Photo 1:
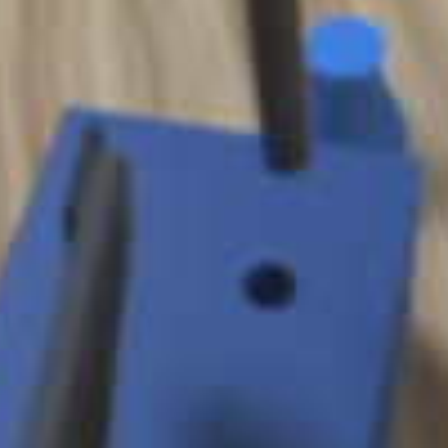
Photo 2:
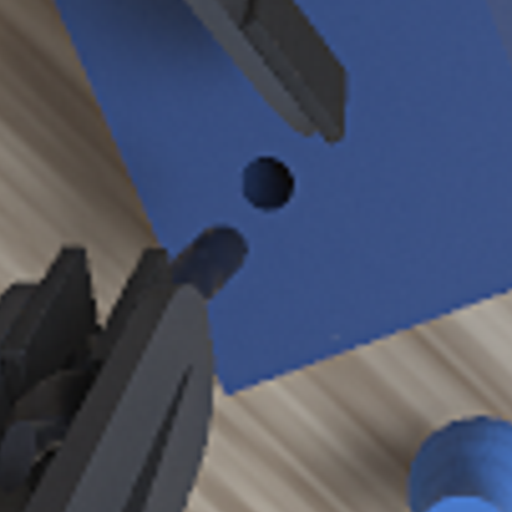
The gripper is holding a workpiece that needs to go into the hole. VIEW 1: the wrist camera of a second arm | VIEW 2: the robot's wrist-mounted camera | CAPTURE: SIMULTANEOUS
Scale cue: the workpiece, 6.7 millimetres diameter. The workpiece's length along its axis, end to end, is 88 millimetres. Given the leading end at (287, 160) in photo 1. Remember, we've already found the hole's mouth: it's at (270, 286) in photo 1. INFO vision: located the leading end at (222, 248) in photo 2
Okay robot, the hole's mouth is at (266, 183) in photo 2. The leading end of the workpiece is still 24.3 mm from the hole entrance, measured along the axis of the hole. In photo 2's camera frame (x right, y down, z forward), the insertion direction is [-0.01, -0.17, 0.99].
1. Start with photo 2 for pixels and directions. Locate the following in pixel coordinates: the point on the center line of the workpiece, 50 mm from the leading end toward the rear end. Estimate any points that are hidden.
(128, 343)

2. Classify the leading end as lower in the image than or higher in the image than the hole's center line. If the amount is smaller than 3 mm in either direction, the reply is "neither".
Lower

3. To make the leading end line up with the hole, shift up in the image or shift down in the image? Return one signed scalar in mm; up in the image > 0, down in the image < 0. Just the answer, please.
4.7

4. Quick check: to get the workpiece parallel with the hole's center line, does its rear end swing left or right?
Left

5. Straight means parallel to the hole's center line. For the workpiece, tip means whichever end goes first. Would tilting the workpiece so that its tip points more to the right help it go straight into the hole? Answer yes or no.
yes

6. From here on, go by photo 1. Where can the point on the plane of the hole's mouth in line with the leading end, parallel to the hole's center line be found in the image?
(291, 264)

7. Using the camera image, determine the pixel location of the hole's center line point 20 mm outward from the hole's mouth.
(266, 202)

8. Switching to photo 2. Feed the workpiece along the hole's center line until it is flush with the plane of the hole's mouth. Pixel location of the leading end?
(264, 216)

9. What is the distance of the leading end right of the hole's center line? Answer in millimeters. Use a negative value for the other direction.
-0.5

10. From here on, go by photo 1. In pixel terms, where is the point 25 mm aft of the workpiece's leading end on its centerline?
(274, 27)

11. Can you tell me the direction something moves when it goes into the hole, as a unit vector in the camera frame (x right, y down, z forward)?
[0.02, 0.66, 0.75]

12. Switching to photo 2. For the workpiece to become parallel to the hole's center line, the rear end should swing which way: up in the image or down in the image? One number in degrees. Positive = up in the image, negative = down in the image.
0.3

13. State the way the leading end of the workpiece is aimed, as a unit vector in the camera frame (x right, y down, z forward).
[-0.06, -0.17, 0.98]

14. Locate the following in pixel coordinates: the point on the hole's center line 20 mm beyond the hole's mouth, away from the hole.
(232, 207)
